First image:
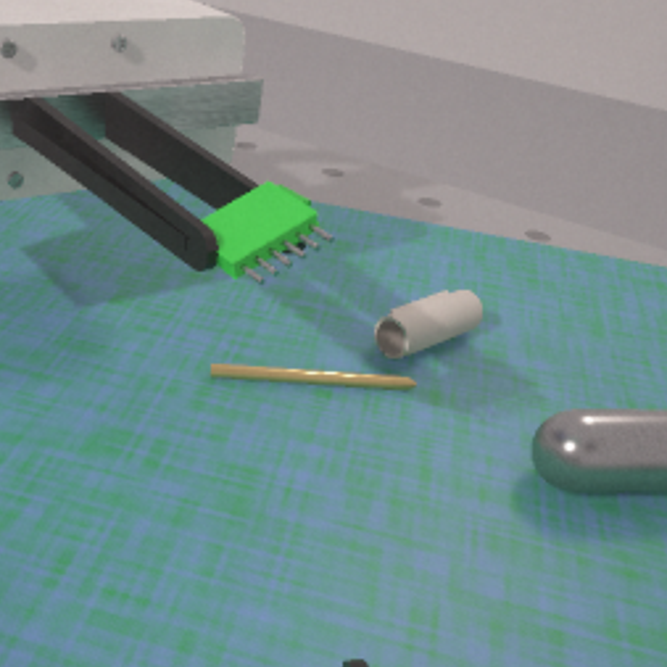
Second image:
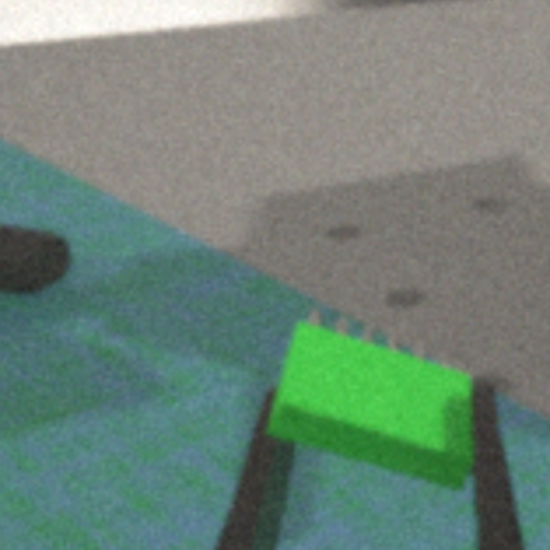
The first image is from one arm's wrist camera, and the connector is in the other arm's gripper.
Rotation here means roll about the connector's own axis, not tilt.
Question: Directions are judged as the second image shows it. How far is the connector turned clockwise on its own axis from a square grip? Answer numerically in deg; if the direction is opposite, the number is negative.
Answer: 21
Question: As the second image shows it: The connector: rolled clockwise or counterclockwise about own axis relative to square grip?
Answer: clockwise
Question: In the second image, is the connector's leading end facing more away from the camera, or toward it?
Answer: away
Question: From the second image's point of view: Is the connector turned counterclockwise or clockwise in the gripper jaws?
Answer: clockwise
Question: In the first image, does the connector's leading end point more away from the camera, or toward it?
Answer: toward
